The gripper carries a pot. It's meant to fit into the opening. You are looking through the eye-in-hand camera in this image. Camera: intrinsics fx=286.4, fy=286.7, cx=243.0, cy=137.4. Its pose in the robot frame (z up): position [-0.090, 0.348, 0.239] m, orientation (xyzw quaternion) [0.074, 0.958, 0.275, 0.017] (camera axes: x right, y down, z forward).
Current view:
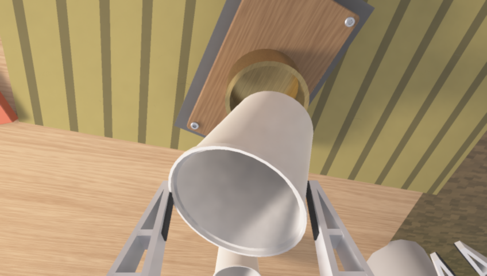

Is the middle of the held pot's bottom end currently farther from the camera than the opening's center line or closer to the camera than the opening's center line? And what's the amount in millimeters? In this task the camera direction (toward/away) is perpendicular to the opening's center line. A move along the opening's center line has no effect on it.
Farther, 0.1 mm

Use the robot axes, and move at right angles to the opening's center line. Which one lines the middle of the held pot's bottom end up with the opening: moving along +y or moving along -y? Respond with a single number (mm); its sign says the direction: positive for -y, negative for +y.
0.1

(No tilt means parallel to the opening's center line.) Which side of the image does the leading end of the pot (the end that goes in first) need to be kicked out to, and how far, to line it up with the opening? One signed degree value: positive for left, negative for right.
19°

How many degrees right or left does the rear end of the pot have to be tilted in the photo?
19° right.

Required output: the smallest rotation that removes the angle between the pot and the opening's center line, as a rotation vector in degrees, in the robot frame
[-2, -19, 0]

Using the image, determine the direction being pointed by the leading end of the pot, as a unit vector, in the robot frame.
[-0.33, 0.03, -0.94]
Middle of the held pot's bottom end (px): [271, 129]
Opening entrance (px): [267, 102]
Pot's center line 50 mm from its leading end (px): [240, 192]
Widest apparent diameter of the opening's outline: 75 px
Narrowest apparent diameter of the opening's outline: 68 px
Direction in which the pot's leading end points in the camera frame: [0.32, -0.52, 0.79]
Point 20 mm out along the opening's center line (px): [269, 117]
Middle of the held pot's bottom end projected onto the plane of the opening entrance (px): [267, 102]
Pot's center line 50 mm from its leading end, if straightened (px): [284, 195]
